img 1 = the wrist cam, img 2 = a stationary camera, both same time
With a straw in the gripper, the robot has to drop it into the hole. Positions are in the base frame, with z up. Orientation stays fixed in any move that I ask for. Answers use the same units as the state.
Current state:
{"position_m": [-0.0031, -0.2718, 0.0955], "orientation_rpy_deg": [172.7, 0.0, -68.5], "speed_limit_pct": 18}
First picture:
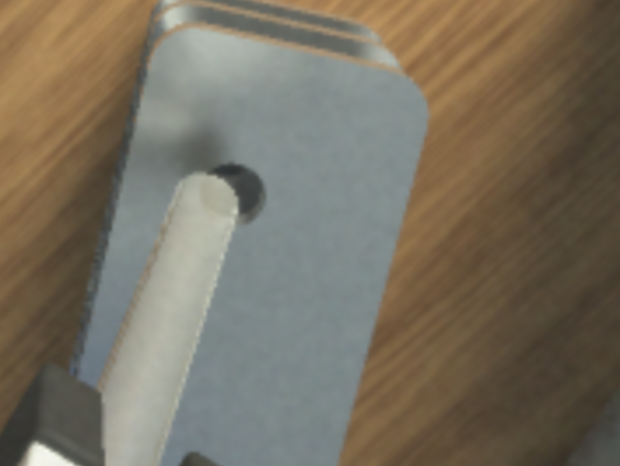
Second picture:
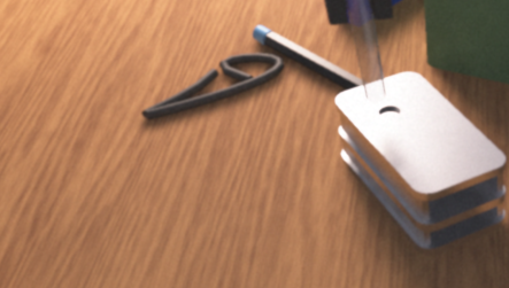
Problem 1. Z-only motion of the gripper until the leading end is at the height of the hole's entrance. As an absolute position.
[-0.0031, -0.2718, 0.0858]
